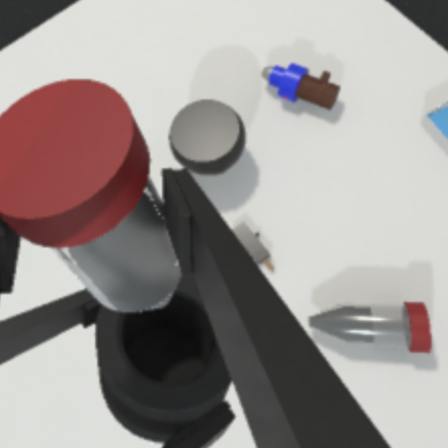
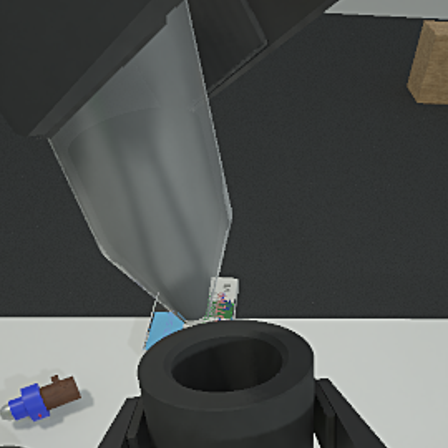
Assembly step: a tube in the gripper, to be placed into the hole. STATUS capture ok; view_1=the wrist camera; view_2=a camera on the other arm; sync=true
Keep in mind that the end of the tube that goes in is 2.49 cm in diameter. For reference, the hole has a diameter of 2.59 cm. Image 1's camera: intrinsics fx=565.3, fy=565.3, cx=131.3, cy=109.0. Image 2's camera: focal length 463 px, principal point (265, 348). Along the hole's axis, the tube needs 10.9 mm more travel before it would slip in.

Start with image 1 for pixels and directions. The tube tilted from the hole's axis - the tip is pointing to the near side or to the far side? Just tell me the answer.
Far side

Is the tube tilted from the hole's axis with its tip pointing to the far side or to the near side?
Far side

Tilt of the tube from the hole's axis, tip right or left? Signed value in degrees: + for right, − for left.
17.5

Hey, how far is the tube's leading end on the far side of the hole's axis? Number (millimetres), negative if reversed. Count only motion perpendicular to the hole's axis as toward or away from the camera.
5

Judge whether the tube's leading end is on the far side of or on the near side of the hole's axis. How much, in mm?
5 mm to the far side
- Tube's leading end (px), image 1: (159, 296)
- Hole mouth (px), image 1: (168, 331)
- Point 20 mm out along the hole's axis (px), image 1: (172, 300)
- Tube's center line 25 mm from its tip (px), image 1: (131, 255)
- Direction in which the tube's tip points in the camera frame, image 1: [0.30, 0.62, 0.72]
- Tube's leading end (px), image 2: (195, 315)
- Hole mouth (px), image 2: (226, 356)
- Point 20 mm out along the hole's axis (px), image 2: (218, 274)
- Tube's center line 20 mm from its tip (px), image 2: (169, 237)
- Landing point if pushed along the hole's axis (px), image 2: (200, 358)
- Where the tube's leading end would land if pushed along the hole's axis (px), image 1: (157, 312)
